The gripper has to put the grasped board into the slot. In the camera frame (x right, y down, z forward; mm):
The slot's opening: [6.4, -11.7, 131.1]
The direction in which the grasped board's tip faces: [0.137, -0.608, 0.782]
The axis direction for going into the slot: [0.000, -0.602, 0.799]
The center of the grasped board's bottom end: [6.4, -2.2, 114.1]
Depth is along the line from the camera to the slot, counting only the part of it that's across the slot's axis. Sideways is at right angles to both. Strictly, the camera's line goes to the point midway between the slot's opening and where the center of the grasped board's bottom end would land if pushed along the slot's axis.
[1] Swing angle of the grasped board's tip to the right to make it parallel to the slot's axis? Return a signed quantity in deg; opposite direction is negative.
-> -8
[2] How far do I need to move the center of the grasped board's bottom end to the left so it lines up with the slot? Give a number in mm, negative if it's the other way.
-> +0.3
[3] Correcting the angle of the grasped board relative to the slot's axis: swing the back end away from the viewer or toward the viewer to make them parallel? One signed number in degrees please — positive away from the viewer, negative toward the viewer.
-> 0
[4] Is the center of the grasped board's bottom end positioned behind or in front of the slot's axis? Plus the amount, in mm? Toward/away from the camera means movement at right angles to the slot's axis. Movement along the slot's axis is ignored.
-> 2.6 mm in front
